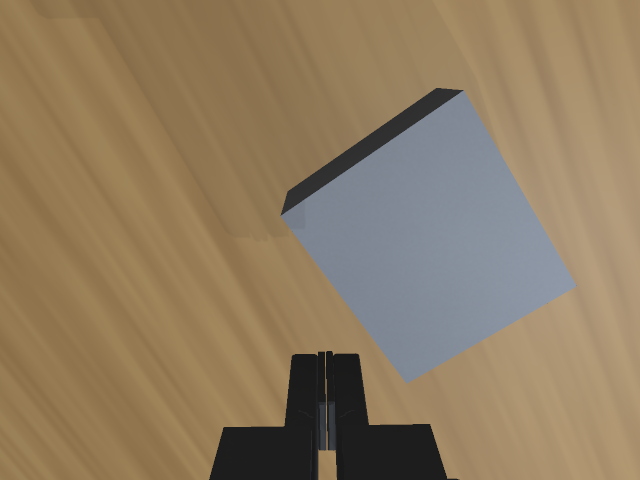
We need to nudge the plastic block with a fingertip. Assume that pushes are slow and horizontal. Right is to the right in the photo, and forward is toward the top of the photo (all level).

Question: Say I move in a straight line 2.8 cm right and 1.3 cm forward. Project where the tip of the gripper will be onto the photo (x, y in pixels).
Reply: (439, 326)

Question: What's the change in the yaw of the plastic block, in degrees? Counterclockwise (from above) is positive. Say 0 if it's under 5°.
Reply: 30

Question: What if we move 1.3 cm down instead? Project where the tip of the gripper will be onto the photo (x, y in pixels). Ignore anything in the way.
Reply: (325, 346)

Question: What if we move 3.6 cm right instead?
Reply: (465, 372)

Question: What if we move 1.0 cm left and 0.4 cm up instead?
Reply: (285, 382)
